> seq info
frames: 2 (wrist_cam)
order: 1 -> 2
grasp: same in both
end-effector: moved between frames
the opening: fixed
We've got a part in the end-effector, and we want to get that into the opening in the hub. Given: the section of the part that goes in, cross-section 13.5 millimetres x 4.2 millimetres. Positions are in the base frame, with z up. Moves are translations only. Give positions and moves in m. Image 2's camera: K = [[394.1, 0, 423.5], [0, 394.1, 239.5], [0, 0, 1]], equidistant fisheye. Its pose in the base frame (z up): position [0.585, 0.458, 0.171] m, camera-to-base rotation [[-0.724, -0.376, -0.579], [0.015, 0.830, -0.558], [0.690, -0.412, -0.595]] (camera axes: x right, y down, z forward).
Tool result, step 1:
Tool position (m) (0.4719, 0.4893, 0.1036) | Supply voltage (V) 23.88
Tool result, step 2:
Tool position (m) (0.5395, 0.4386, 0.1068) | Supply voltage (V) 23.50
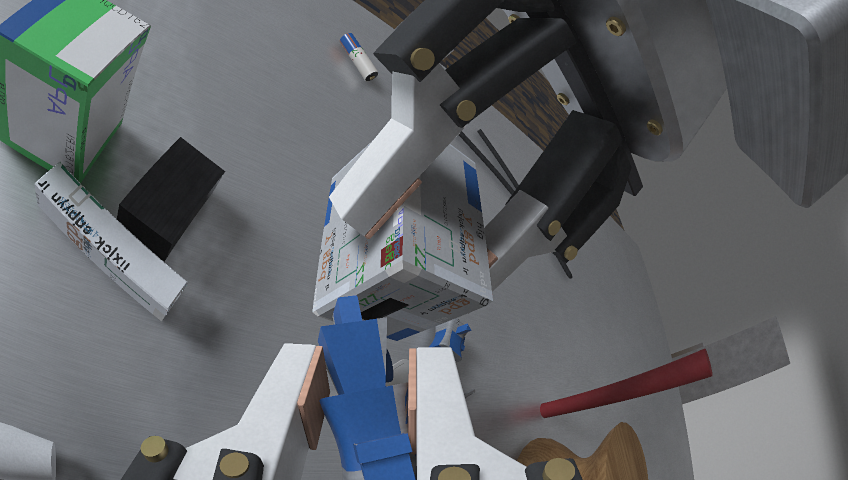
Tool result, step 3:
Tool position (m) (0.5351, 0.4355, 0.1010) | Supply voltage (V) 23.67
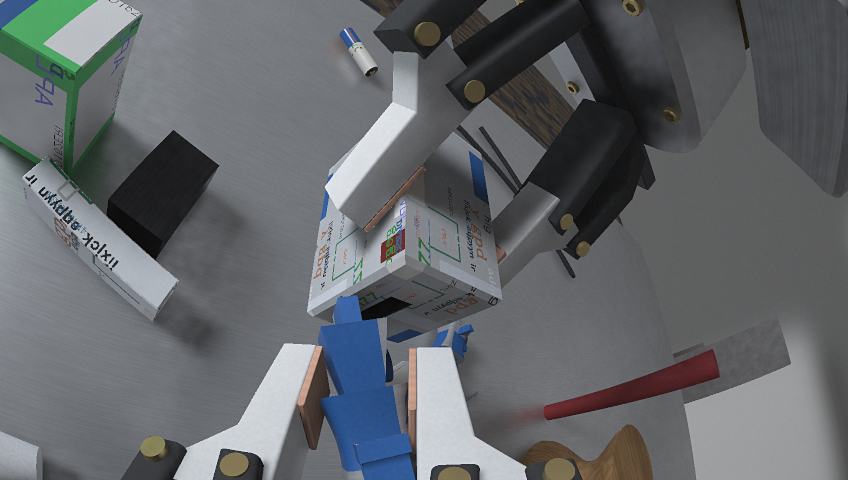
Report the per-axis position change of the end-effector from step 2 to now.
(-0.0044, -0.0031, -0.0058)
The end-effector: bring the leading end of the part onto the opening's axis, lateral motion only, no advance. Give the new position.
(0.5252, 0.4355, 0.1015)
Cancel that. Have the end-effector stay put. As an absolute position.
(0.5351, 0.4355, 0.1010)
